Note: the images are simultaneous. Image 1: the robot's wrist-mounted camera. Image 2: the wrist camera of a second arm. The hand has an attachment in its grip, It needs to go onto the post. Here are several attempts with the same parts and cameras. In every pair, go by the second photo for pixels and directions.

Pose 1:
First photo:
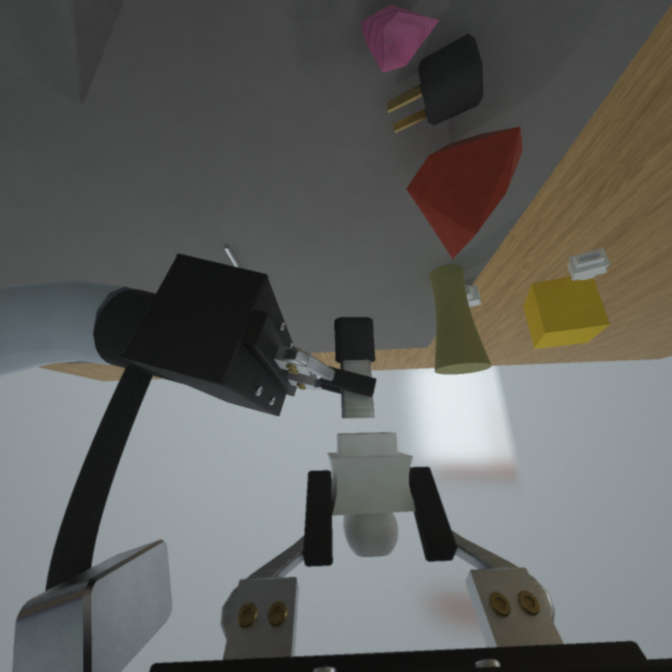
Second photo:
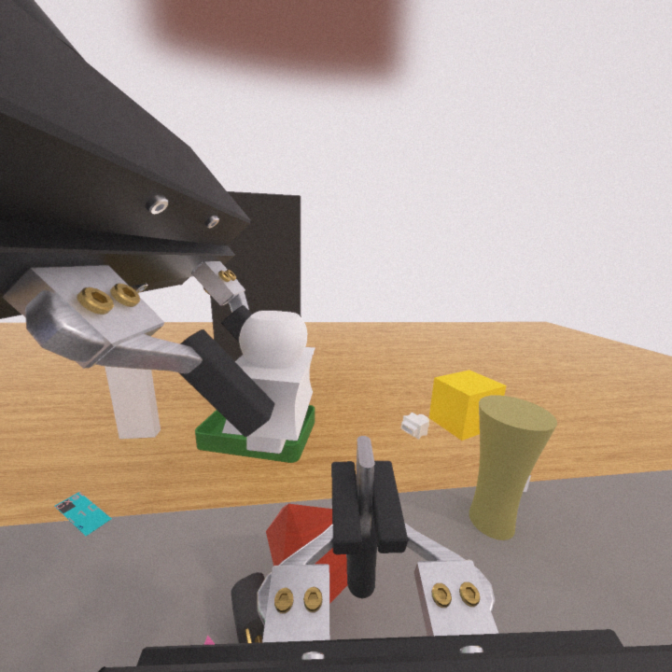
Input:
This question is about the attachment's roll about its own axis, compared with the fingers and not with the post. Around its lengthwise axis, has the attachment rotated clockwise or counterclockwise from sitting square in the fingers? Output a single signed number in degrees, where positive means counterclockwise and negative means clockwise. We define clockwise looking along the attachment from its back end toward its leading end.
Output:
-6
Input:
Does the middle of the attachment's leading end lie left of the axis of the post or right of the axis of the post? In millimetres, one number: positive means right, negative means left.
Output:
-33.2
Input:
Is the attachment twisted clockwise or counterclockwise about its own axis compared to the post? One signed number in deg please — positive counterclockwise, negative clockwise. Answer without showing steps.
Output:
-3
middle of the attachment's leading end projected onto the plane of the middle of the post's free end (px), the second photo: (274, 451)
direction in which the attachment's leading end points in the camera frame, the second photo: [-0.07, 0.96, 0.27]
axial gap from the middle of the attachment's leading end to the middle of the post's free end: 8.7 mm

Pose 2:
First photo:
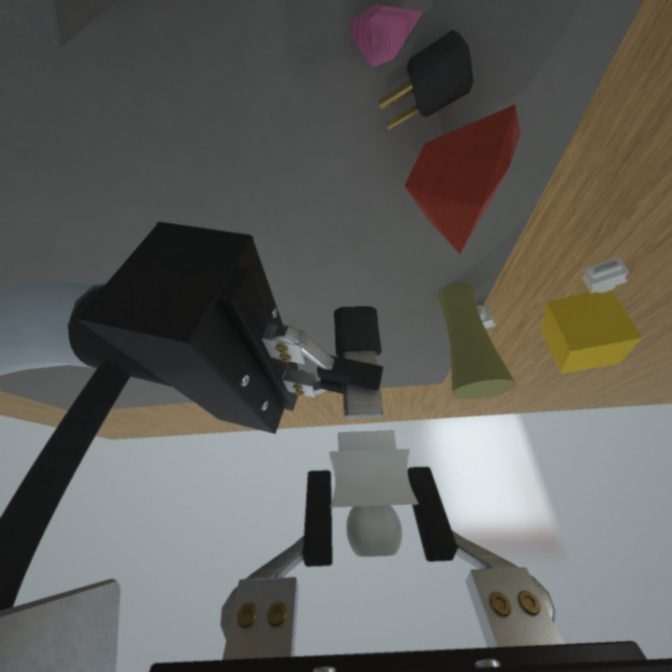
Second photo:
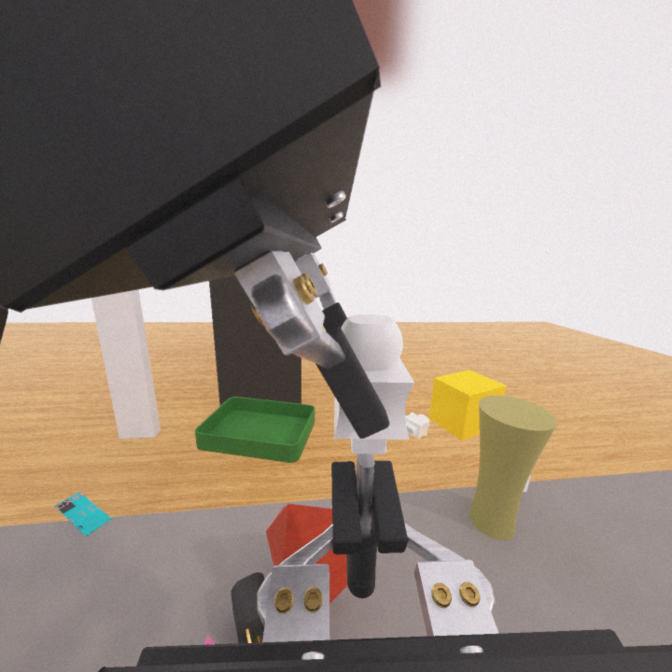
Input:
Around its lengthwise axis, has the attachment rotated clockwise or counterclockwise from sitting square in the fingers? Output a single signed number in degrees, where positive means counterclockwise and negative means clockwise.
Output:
0
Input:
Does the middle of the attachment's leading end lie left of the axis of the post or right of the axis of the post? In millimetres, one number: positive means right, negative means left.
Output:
-0.2
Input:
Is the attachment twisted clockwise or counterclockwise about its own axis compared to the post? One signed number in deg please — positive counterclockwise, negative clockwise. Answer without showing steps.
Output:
0
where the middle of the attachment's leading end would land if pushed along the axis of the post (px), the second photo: (364, 450)
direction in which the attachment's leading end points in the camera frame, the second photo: [-0.01, 0.96, 0.27]
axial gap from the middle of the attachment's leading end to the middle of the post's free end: 7.7 mm

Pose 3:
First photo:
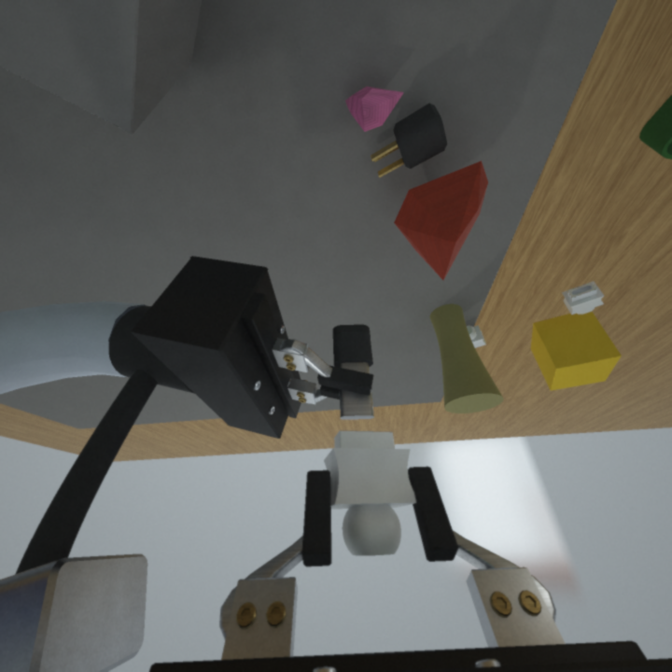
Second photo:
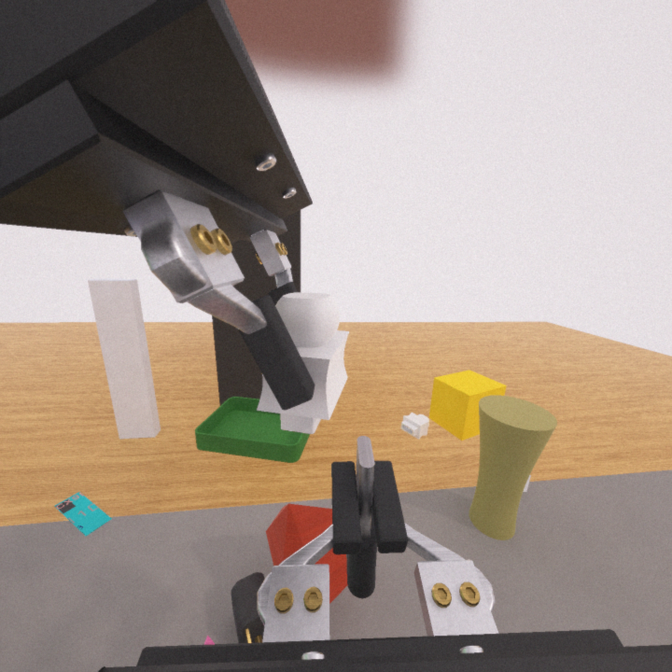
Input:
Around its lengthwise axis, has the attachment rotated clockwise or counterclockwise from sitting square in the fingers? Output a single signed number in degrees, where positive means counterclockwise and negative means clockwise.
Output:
-12
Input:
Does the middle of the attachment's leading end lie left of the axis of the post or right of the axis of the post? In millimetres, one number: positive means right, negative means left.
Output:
-20.9
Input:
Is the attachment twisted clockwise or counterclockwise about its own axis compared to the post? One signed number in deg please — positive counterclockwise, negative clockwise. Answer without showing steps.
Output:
-12
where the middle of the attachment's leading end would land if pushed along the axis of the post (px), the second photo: (308, 449)
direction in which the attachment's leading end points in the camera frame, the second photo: [-0.02, 0.96, 0.27]
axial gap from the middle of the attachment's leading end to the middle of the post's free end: 14.9 mm
